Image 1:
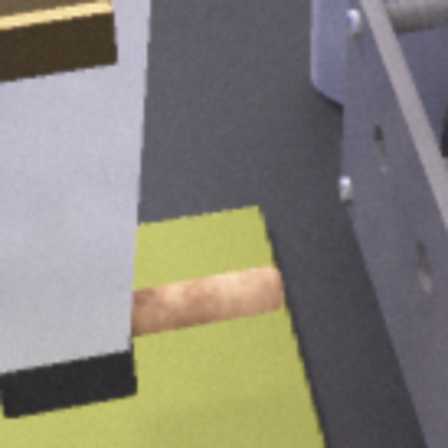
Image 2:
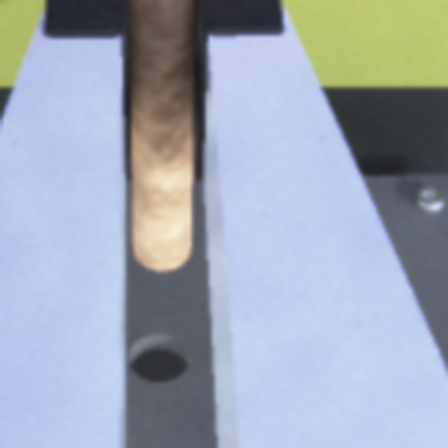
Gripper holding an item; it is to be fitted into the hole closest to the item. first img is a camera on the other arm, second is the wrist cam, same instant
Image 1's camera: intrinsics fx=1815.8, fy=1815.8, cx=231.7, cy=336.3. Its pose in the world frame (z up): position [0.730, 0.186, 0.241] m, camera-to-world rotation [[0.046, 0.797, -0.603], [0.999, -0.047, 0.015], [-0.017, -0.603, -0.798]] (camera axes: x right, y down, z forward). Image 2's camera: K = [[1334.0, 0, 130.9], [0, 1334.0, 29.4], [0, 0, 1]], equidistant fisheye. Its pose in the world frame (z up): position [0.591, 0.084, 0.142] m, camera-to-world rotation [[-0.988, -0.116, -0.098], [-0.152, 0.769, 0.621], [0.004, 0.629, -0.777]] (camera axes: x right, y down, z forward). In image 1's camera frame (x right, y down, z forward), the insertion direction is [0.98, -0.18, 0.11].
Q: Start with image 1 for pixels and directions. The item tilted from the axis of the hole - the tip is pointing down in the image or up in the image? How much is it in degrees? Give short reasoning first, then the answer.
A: Tip at (280, 286)
20 mm back along its center line: (142, 312)
If it were straight, that would be at (142, 311)
The difference has a component of 0.7 px down in the image
At about 7.11 px/mm, that's 0.7 / 7.11 = 0.1 mm
Its rear end leans asin(0.1 / 20) = 0° that way
Answer: 0 deg
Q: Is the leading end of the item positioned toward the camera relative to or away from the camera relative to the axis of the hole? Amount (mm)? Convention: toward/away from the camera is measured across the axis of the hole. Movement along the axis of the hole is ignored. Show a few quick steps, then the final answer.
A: Image 1: tip at (280, 286), hole at (423, 266)
Image 2: tip at (162, 254), hole at (158, 358)
Let g be the gap along the axis, d the offset away from image 1's camera, and s the offset downward in image 1
s ≈ -0.7 mm
In image 1 it looks 20.4 mm out along the axis: 0.97 g + 0.22 d = 20.4
In image 2 it looks 0.4 mm across the axis (right is positive): 0.6 d - 0.8 s = 0.4
Solving: g = 21.1 mm, d = -0.3 mm
Answer: toward, 0.3 mm
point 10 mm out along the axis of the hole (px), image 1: (356, 278)
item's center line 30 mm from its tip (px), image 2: (162, 53)
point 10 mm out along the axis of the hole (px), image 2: (158, 309)
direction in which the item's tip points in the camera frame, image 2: [0.02, 0.78, 0.62]
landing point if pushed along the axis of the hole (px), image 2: (161, 362)
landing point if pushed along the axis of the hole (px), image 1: (423, 261)
